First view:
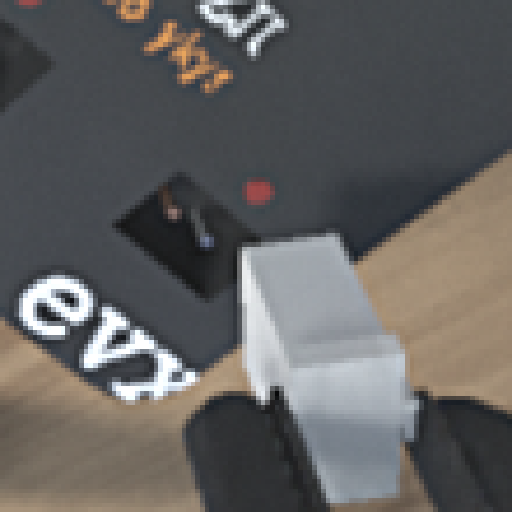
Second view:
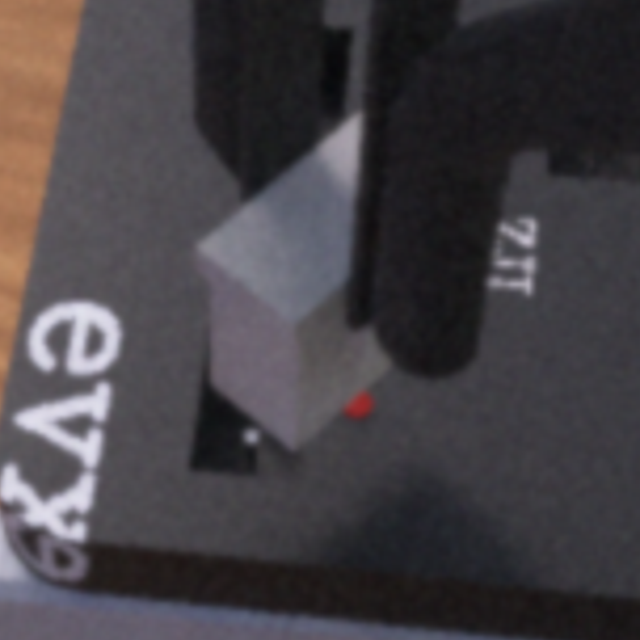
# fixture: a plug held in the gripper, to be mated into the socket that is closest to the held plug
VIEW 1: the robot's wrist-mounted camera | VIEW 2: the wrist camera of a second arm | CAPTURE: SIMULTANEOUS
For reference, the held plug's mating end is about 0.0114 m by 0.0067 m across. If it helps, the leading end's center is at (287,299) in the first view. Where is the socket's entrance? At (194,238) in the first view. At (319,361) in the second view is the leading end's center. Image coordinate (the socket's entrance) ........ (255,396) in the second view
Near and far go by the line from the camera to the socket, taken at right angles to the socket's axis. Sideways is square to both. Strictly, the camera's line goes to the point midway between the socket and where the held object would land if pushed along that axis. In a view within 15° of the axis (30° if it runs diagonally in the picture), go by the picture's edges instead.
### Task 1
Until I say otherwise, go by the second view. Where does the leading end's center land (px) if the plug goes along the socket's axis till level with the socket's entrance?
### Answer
(314,441)
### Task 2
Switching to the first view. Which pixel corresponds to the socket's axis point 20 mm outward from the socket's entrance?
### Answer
(258,413)
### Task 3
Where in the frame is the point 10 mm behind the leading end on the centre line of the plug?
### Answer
(327,391)
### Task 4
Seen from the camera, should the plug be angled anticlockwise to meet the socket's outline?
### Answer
Yes
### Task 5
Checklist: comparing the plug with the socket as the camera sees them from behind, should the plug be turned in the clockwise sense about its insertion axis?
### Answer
No
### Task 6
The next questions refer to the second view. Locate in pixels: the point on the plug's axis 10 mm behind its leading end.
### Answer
(325,260)
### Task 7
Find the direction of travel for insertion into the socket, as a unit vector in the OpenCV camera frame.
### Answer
[0.03, 0.52, 0.85]
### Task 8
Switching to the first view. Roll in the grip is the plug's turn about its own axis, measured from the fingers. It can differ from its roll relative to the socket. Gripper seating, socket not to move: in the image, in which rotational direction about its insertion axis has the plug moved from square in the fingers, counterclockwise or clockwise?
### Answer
Counterclockwise
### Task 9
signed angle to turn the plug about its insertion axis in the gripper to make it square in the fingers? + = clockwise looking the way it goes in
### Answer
+12°
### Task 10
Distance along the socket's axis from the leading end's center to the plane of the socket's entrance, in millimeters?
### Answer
9 mm
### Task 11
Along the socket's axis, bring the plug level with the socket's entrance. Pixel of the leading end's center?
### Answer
(257,228)
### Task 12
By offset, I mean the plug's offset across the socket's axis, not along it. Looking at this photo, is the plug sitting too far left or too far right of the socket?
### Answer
It's sitting too far right.
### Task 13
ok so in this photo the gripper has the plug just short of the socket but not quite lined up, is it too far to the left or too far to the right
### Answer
too far to the right
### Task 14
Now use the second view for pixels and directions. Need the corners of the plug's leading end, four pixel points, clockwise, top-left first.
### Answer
(211,386), (343,273), (426,337), (294,454)
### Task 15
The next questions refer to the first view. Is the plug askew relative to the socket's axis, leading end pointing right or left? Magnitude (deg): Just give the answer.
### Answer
0 degrees
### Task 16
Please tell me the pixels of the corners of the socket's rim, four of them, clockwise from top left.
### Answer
(111,225), (180,169), (276,251), (207,303)
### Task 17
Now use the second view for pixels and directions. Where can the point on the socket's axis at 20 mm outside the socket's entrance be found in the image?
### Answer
(259,201)
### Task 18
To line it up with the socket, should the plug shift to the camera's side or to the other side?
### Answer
the other side
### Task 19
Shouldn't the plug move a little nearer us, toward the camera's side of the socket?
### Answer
No
